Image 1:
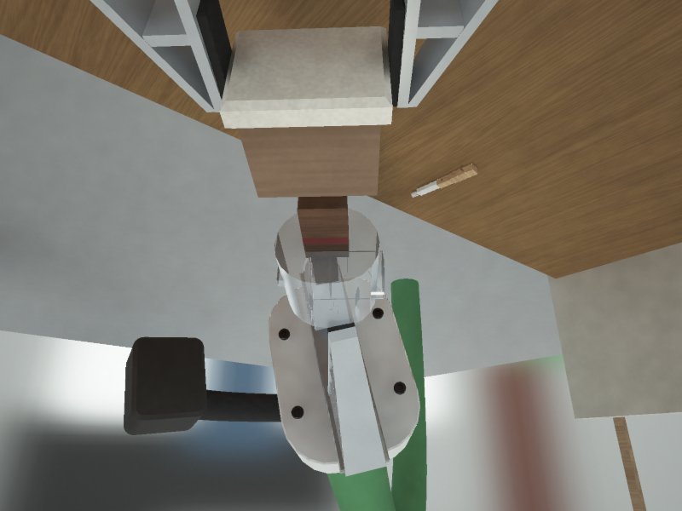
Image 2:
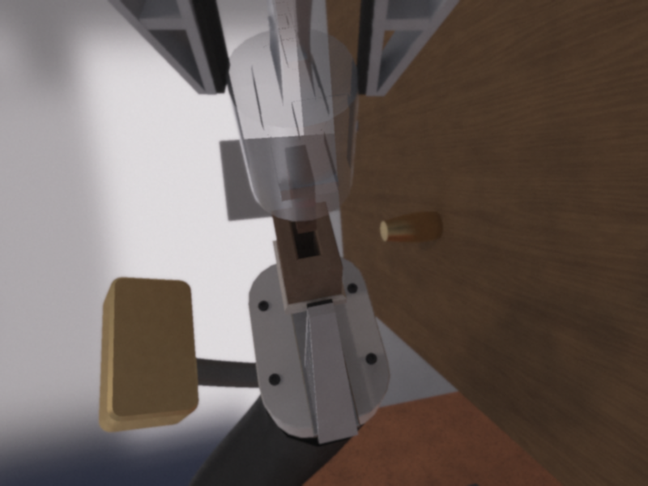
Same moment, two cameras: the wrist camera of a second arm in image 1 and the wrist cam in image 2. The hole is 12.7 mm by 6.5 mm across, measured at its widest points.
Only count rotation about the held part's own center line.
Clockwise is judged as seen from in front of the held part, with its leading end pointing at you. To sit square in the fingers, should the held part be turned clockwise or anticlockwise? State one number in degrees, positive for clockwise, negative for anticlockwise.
-12.9

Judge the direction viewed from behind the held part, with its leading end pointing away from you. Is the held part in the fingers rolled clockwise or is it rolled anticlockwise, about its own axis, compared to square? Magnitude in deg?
anticlockwise, 12.9 degrees

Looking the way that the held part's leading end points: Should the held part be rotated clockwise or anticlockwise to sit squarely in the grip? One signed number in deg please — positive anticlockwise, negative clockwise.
-12.9
